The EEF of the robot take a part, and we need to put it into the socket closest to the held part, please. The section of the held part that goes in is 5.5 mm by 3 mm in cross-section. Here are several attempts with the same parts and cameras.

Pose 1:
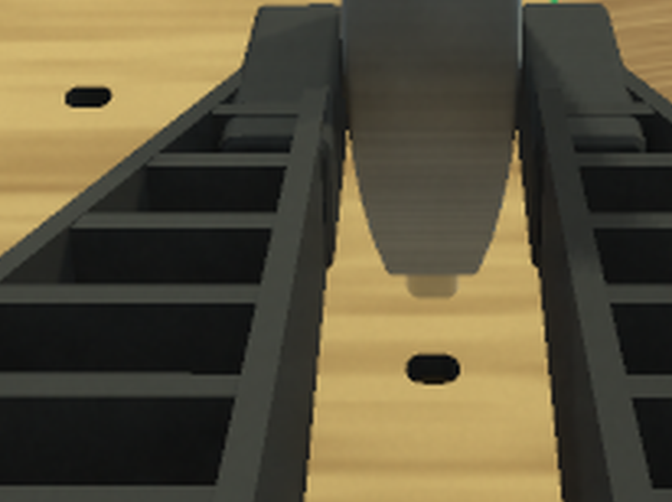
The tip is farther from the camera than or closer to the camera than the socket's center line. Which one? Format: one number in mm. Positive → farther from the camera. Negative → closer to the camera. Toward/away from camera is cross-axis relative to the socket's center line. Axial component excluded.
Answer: 0.0
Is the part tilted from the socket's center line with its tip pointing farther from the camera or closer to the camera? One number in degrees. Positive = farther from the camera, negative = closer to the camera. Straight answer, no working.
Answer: 0

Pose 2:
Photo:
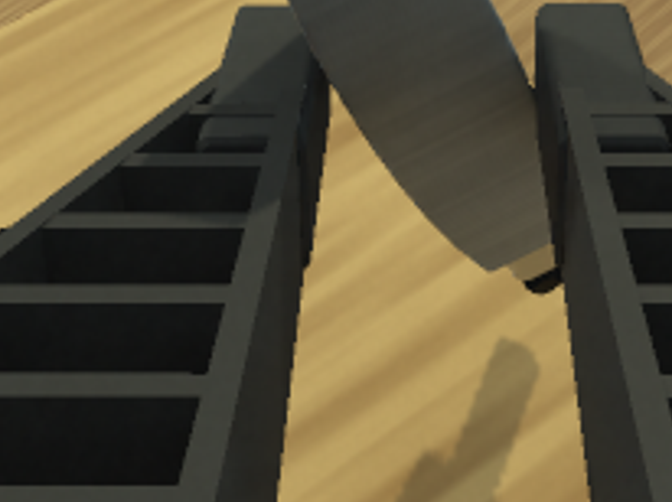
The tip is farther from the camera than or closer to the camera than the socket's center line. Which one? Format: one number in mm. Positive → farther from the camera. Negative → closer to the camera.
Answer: -1.5
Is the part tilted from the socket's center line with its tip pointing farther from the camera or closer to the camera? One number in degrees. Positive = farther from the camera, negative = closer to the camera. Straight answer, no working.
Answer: 6

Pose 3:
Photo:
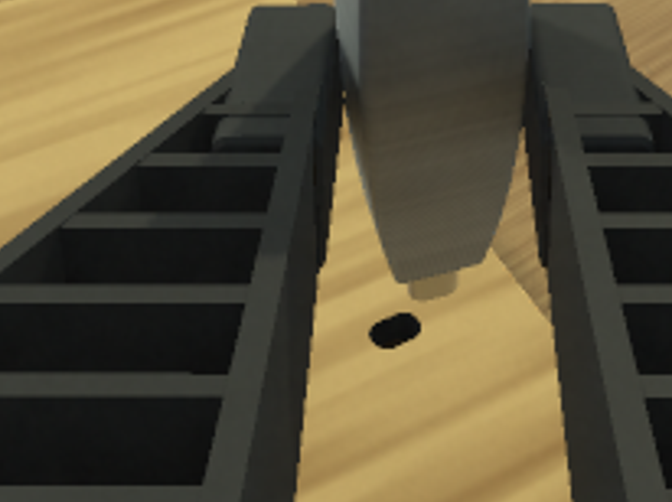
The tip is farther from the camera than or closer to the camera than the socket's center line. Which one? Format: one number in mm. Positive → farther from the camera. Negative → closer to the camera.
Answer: -2.6
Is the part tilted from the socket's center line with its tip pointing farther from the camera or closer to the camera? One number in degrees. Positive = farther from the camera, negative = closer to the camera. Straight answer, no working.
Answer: 5

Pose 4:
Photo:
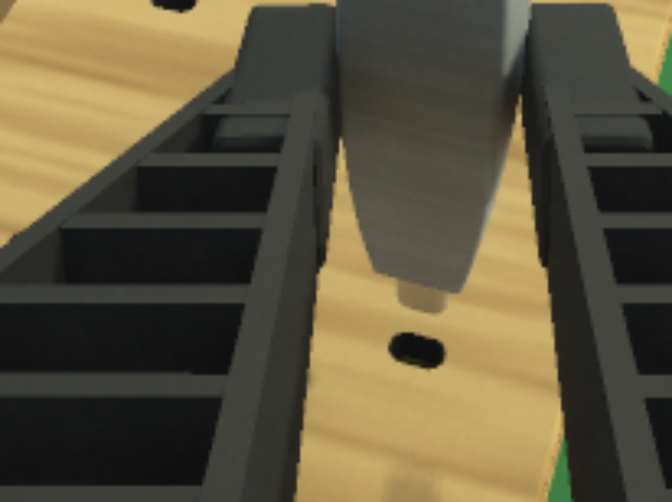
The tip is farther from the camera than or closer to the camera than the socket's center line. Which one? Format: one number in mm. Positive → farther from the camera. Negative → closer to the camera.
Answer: 2.1
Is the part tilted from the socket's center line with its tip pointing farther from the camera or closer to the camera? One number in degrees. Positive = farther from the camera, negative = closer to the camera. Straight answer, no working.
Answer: -3

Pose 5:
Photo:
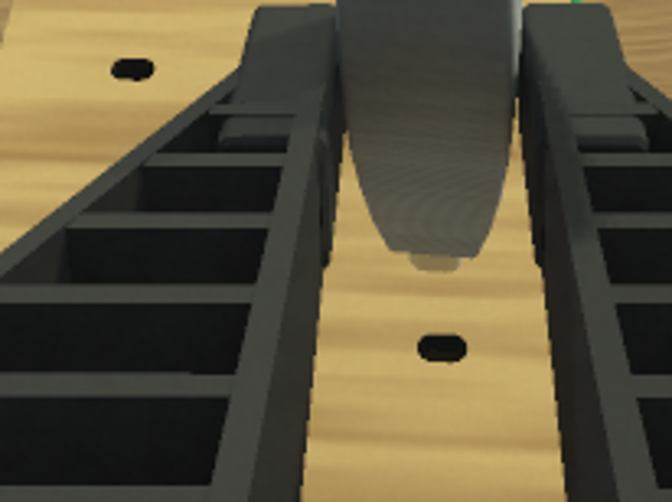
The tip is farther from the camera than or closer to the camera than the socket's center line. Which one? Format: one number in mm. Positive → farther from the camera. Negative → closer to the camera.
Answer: -3.2
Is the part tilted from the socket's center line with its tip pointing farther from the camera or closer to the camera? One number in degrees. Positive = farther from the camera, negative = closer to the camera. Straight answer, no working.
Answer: 0

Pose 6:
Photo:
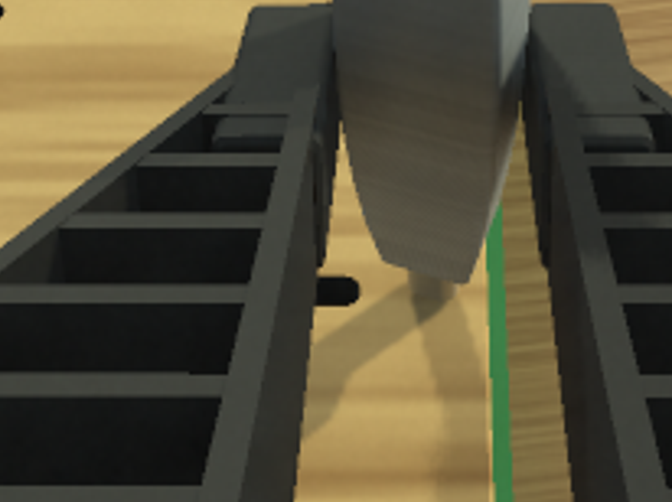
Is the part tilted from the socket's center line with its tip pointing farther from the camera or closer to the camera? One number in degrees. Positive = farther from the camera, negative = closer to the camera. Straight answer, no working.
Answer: 0

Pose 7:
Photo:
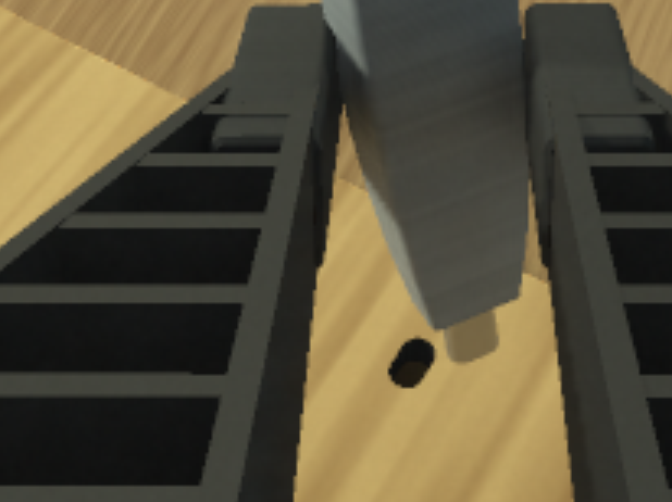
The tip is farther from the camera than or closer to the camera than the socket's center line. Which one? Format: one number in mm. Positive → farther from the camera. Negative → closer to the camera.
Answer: -2.8
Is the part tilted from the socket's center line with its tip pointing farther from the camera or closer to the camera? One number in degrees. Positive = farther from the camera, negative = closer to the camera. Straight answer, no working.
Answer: -17

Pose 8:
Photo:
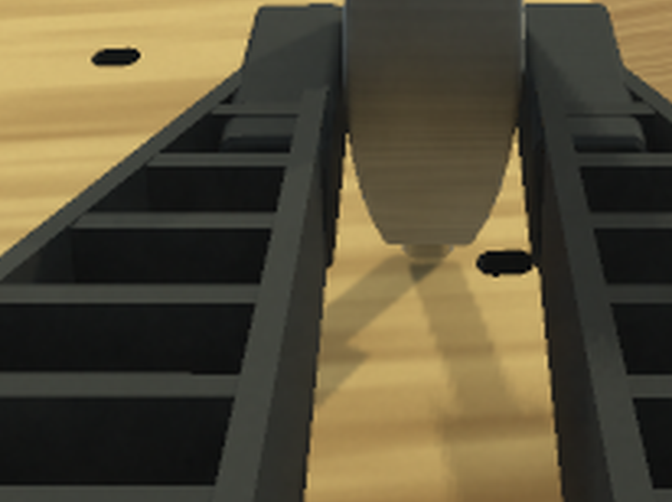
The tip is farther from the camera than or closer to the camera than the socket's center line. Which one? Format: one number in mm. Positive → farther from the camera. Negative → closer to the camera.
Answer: 1.7
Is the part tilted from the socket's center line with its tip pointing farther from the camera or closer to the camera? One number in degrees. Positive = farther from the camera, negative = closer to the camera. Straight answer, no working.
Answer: 21
